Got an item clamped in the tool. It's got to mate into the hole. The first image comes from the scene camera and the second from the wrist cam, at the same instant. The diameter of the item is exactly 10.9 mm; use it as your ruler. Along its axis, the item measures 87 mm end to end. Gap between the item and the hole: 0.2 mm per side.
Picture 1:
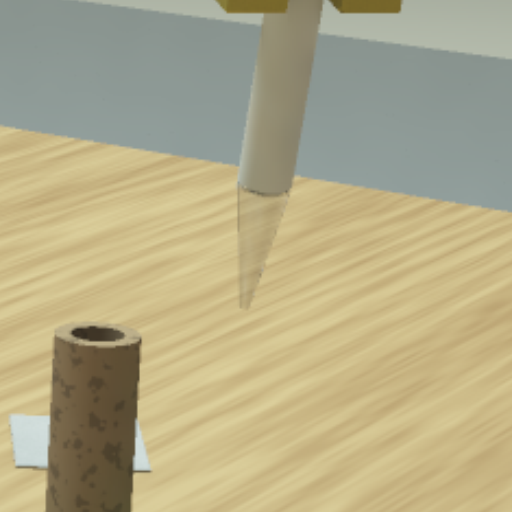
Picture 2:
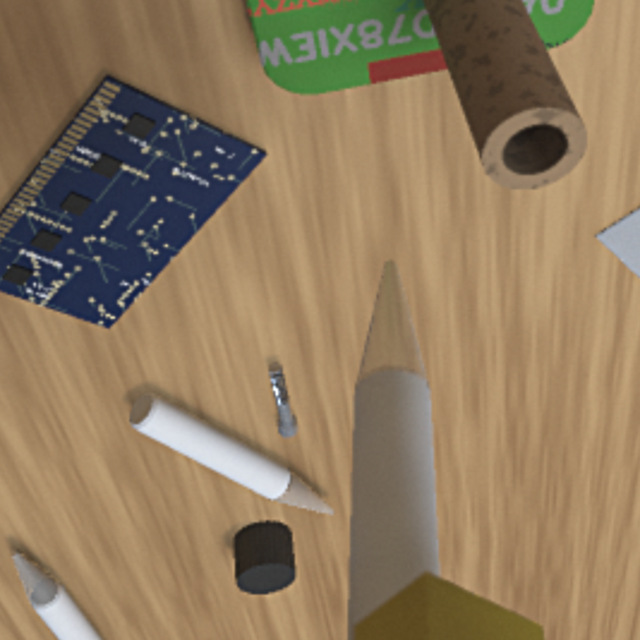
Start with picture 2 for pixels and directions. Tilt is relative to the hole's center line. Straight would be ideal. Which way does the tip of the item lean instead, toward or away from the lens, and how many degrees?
Away from the lens, 8.8°
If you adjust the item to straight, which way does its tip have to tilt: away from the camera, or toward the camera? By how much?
Toward the camera, 8.8 degrees
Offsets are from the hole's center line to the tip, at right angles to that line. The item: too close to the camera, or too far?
Too far
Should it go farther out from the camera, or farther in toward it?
Farther in toward the camera, 7.3 mm.
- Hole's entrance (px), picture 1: (97, 334)
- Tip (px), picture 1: (244, 307)
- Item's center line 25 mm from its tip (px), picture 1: (262, 196)
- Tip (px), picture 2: (390, 265)
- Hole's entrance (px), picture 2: (535, 150)
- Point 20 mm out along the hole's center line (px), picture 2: (571, 236)
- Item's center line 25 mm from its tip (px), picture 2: (392, 379)
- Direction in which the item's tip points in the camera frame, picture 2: [0.00, -0.54, 0.84]
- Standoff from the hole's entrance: 8.1 mm
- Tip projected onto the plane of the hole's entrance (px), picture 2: (382, 230)
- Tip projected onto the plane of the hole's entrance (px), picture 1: (241, 345)
